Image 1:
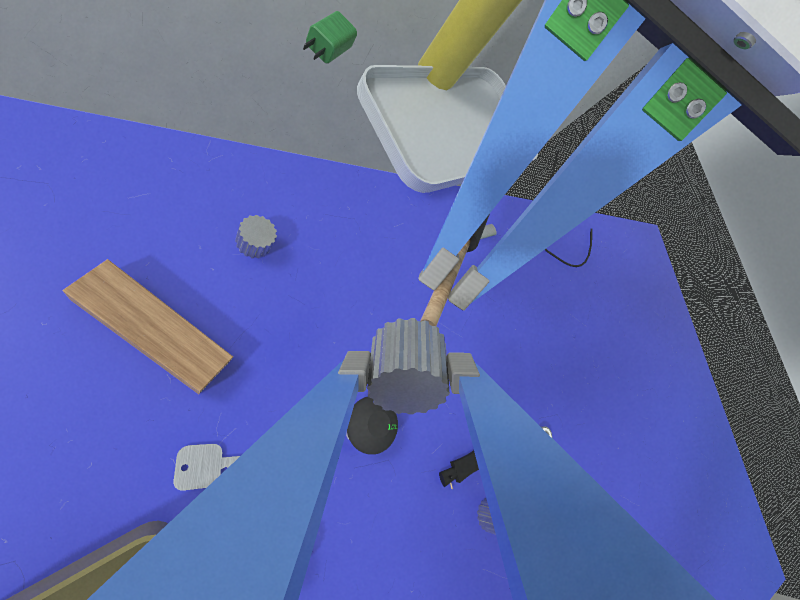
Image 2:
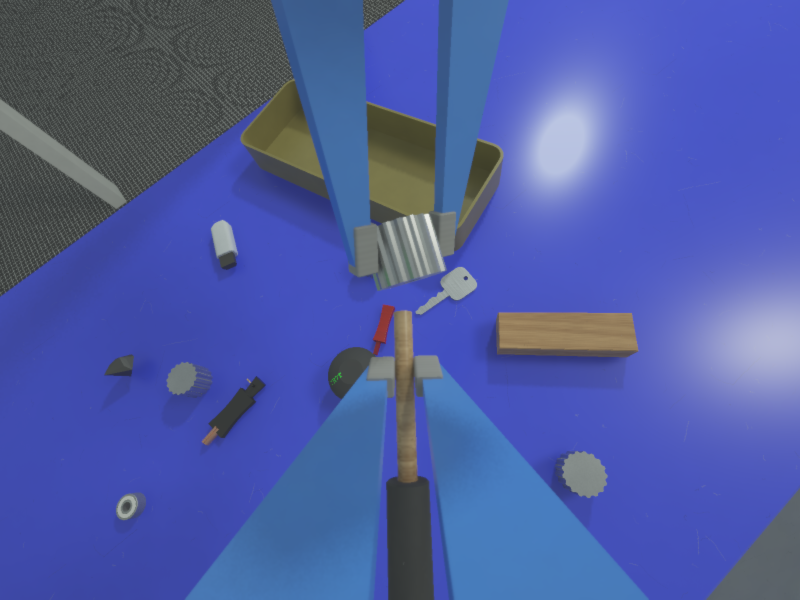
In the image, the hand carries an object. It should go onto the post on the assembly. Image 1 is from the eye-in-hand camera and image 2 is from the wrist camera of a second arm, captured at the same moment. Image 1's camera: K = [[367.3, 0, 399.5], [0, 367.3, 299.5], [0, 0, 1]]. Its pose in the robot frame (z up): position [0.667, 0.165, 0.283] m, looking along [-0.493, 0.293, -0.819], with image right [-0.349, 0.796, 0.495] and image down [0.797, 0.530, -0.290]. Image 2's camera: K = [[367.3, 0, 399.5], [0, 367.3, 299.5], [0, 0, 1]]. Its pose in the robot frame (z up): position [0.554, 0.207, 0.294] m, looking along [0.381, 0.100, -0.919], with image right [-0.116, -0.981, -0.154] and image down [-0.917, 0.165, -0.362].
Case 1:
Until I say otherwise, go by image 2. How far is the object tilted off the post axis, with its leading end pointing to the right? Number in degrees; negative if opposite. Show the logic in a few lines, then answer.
Leading end at (411, 280)
20 mm back along its center line: (396, 229)
If it were straight, that would be at (410, 231)
The difference has a component of 13.4 px to the left
At about 2.63 px/mm, that's 13.4 / 2.63 = 5.1 mm
Its tail end leans asin(5.1 / 20) = 15° that way, so its leading end points to the right
=> +15
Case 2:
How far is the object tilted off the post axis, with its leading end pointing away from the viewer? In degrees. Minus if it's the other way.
+14
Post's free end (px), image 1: (427, 325)
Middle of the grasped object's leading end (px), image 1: (408, 343)
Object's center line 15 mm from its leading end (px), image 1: (408, 377)
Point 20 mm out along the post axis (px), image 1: (409, 366)
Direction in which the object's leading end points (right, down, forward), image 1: [0.03, -0.68, 0.73]
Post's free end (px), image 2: (402, 312)
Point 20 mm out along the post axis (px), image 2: (401, 260)
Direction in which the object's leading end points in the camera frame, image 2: [0.29, 0.96, 0.00]
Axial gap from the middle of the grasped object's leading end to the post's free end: 11.9 mm
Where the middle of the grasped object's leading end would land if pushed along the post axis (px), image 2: (413, 312)
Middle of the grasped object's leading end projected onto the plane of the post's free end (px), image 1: (419, 320)
